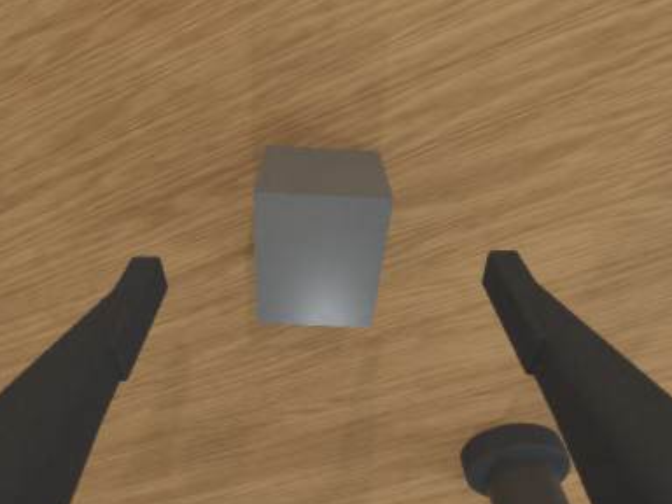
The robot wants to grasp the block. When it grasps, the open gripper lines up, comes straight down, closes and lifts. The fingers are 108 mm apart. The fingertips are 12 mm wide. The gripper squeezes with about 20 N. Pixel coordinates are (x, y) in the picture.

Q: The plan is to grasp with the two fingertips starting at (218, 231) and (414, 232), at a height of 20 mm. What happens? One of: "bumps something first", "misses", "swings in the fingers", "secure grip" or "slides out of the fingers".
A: secure grip
